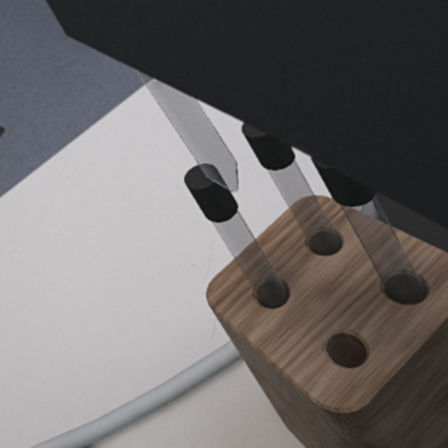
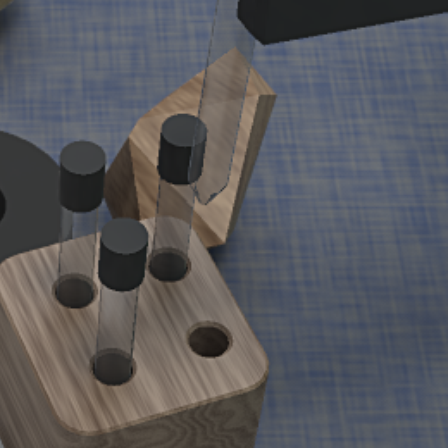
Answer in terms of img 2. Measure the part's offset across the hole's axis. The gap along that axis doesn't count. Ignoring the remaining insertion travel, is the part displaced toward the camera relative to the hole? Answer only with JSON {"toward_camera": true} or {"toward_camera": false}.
{"toward_camera": true}
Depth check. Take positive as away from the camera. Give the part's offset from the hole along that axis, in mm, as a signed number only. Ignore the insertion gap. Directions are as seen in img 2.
-3.9
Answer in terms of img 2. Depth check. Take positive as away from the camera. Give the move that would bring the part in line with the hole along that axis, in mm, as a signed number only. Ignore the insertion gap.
+3.9
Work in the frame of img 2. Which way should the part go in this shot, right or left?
It should go right.
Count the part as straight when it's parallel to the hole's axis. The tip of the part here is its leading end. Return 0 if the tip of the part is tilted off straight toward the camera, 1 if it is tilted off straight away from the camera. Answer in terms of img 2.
1
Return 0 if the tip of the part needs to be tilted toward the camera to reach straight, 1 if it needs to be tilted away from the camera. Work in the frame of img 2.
0
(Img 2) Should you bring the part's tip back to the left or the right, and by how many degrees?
The right, 2°
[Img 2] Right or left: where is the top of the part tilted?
right
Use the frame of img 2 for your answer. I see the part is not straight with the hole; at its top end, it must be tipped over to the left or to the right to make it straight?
It must be tipped to the left.
